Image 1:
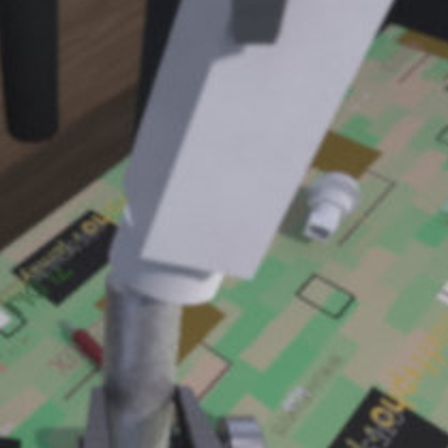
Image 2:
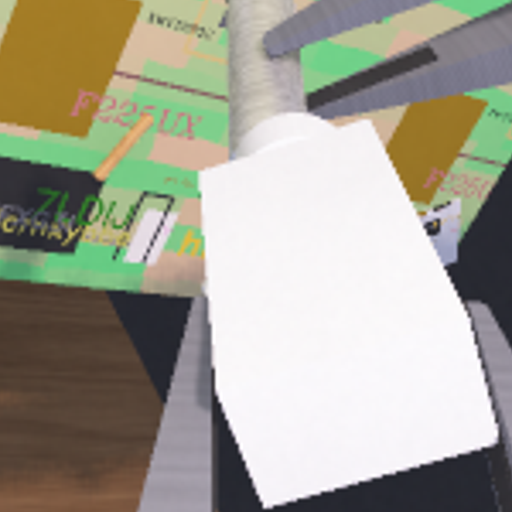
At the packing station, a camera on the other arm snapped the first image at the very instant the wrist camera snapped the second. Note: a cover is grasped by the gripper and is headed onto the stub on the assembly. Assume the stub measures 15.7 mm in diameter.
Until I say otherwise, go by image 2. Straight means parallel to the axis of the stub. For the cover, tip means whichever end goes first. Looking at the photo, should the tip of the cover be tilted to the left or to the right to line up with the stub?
To the right.
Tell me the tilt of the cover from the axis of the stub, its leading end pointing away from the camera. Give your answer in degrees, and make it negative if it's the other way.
15
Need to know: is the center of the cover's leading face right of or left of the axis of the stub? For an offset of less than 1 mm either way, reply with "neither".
Right
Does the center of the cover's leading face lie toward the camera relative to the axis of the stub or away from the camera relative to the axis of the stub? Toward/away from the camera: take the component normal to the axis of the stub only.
Toward
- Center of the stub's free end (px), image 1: (144,280)
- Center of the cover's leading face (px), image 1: (161,271)
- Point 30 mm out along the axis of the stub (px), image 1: (154,133)
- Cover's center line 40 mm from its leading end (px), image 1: (244,66)
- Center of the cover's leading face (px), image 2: (291,166)
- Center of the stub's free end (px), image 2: (270,167)
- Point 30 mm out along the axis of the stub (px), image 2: (278,289)
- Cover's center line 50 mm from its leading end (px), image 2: (337,331)
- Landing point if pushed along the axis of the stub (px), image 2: (290,152)
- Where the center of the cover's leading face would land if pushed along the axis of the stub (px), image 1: (160,289)
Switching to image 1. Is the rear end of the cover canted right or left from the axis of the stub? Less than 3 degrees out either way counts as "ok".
Right
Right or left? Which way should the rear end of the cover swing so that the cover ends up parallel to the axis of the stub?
Left
